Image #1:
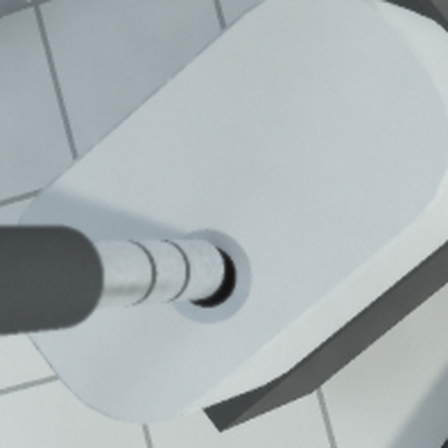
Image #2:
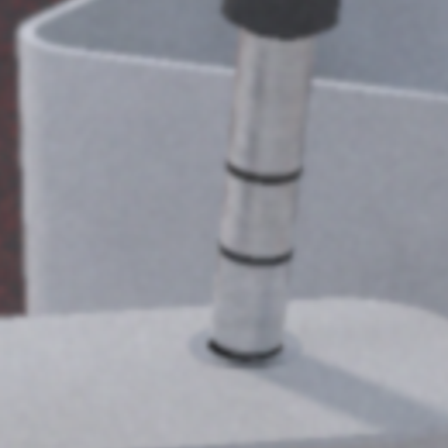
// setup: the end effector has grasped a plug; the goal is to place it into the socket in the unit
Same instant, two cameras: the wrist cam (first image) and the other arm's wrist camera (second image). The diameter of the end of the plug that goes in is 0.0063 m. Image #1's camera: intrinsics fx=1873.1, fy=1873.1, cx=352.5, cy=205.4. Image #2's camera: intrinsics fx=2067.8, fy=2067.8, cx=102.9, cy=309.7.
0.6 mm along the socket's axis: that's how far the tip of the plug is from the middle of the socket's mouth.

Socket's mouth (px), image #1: (206, 276)
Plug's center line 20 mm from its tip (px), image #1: (110, 274)
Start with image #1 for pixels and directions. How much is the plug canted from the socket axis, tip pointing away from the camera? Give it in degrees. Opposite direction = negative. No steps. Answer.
-6
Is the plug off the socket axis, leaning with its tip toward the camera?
Yes
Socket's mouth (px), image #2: (245, 346)
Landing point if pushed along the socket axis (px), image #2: (246, 350)
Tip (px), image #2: (246, 344)
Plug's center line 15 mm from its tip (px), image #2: (262, 186)
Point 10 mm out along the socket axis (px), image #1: (174, 282)
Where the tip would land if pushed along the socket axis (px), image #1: (202, 268)
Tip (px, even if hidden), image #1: (200, 269)
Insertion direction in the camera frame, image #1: [0.26, -0.02, 0.97]
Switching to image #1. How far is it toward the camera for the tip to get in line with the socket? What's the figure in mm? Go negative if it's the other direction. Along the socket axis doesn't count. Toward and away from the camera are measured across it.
0.4
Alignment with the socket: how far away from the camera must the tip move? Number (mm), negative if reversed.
-0.4
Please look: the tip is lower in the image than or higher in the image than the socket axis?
Higher
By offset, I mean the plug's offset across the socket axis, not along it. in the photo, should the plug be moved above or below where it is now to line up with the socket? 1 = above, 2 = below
2
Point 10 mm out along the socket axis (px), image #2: (246, 239)
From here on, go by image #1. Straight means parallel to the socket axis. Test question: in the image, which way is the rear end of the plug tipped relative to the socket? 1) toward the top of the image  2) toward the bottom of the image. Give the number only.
1
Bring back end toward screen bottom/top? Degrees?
Toward screen bottom, 3°
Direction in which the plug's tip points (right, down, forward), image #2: [-0.06, 0.89, 0.46]
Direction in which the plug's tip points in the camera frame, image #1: [0.36, 0.01, 0.93]
